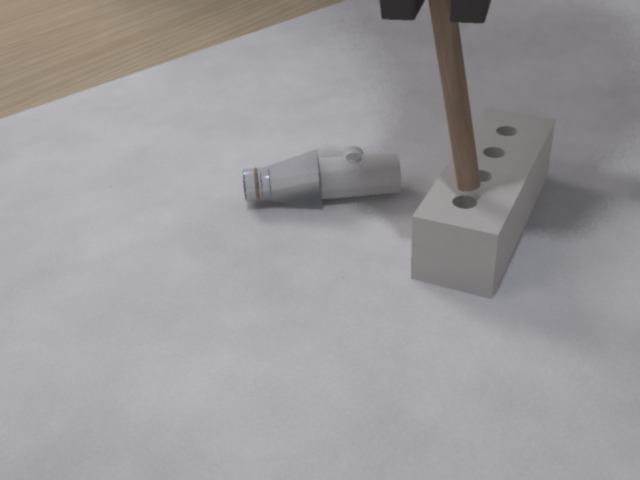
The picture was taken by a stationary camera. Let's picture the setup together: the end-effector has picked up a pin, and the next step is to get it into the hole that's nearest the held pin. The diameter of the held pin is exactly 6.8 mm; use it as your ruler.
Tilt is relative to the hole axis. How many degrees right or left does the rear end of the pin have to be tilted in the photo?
11° right.

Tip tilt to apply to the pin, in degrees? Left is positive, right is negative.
+11°

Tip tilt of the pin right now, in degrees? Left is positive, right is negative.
-11°

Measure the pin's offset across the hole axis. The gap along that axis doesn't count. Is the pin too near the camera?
No

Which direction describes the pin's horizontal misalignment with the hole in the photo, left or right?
Right

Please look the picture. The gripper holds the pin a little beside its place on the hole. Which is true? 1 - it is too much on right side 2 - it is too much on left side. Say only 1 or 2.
1

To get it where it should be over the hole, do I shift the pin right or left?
left
